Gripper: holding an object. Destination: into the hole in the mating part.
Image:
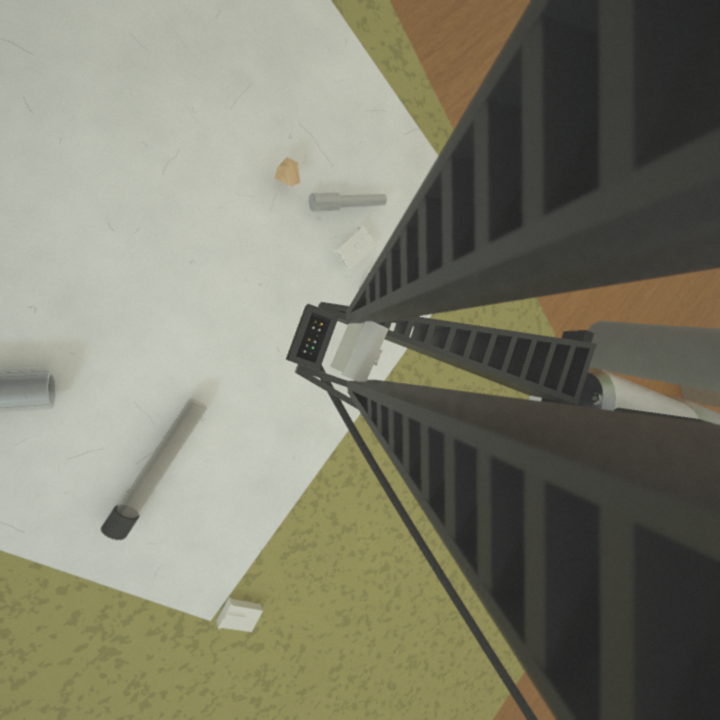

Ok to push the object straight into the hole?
Not yet. Roll the object 2.9 degrees counterclockwise, as seen from its rear end. Move the object 1.3 cm left and 0.4 cm up in the image. Then slide it straight in.
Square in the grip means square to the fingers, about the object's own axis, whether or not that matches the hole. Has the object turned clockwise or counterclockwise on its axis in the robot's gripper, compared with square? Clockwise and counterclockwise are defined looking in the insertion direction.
Clockwise
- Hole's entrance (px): (313, 337)
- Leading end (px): (347, 349)
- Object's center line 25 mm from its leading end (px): (362, 351)
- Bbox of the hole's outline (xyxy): [295, 311, 331, 363]
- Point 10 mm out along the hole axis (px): (317, 337)
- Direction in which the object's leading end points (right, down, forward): [-0.23, -0.06, 0.97]
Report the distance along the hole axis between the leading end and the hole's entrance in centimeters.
Hard to tell when looking along the axis: probably 0 to 1 cm. A side view would help.
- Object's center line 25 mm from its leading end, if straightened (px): (363, 349)
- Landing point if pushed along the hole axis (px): (345, 348)
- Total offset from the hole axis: 1.3 cm
